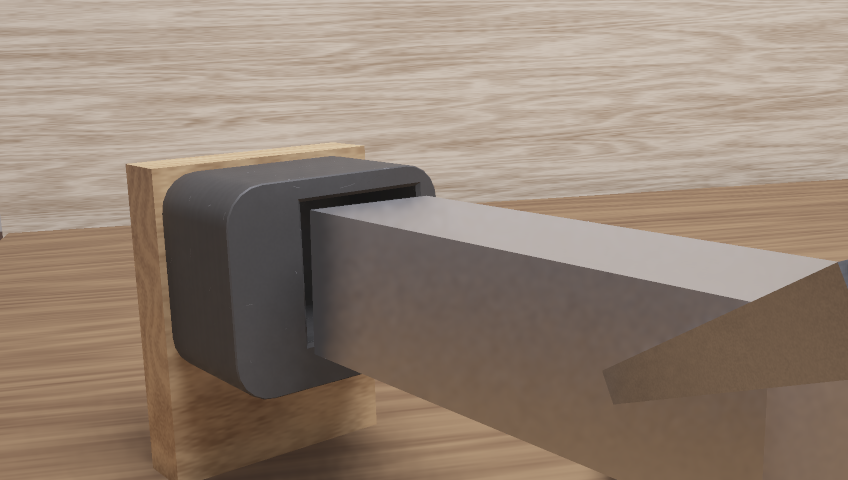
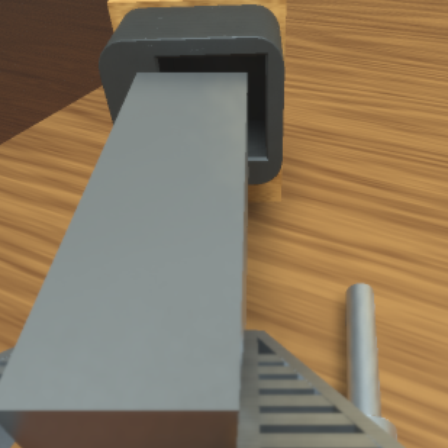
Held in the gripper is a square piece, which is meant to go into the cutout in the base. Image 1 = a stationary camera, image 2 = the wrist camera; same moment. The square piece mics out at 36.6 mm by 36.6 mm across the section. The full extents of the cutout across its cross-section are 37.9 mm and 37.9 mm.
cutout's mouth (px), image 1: (365, 262)
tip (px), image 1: (372, 272)
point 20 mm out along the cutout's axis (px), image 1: (410, 274)
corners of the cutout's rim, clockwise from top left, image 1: (301, 202), (417, 185), (422, 316), (309, 344)
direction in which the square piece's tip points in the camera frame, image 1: [-0.62, -0.13, 0.77]
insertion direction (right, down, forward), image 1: [-0.62, -0.13, 0.77]
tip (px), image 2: (197, 127)
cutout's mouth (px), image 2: (216, 113)
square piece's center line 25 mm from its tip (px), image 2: (191, 163)
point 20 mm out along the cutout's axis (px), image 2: (213, 138)
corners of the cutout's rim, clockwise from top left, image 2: (157, 59), (265, 56), (266, 158), (174, 160)
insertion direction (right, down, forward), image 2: [0.00, -0.76, 0.65]
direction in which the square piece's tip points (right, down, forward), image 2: [0.00, -0.76, 0.65]
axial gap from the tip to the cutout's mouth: 1.2 cm
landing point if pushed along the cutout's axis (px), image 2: (200, 112)
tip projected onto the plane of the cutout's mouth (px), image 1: (346, 265)

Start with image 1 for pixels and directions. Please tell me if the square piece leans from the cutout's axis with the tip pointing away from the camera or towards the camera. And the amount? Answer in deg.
0 degrees

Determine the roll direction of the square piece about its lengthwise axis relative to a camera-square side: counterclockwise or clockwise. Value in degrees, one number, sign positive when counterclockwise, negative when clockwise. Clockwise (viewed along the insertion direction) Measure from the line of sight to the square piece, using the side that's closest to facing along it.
21

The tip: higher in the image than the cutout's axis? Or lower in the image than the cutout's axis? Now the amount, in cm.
0.2 cm lower

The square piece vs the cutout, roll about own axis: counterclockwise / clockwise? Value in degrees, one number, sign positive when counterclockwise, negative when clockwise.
-1

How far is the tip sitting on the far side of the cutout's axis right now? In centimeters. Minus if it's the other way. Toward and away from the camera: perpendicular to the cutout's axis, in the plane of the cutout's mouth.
-0.6
